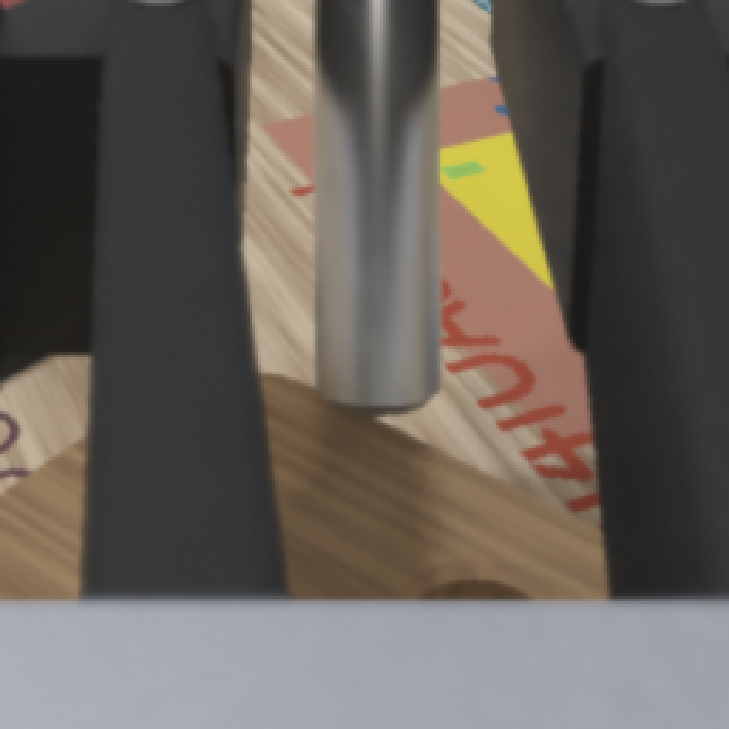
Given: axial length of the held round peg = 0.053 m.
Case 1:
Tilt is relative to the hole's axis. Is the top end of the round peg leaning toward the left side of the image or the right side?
Left side
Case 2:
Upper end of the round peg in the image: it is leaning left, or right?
left
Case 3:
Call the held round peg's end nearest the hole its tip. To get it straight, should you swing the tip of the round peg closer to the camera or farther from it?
farther
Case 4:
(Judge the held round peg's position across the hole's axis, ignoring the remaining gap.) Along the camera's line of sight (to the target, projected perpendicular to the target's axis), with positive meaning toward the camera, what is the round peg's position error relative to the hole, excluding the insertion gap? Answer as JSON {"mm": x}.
{"mm": -24.9}
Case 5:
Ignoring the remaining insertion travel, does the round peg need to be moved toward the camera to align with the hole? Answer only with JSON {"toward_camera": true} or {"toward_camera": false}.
{"toward_camera": true}
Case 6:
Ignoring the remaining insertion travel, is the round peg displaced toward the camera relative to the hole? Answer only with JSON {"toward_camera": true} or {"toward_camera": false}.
{"toward_camera": false}
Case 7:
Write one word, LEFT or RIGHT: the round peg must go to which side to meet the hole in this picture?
RIGHT
